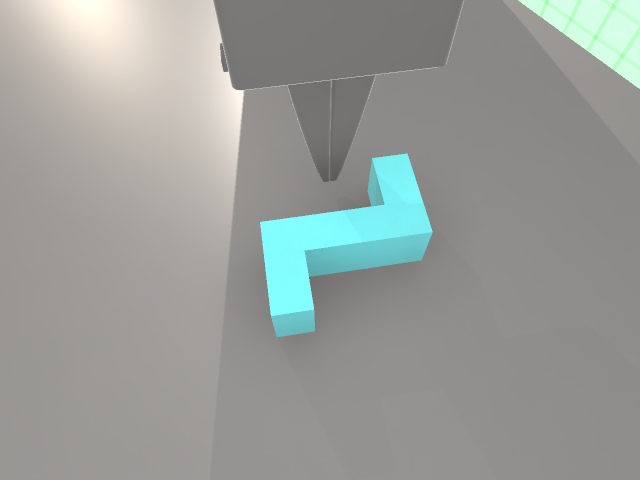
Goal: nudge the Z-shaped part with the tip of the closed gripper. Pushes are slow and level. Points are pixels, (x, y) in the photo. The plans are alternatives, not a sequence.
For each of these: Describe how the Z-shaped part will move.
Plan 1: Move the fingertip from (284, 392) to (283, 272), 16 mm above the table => It slides, and turns clockwise by about 15° (seen from above).
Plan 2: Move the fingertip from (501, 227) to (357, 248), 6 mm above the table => It slides along with almost no turn.
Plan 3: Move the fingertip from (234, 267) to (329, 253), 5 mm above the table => It slides along with almost no turn.
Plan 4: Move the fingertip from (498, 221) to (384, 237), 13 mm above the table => It slides along with almost no turn.
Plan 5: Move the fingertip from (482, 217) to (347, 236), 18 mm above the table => It slides along with almost no turn.
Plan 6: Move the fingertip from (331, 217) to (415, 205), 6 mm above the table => It slides, and turns clockwise by about 15° (seen from above).
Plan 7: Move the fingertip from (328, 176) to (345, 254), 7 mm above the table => It slides along with almost no turn.
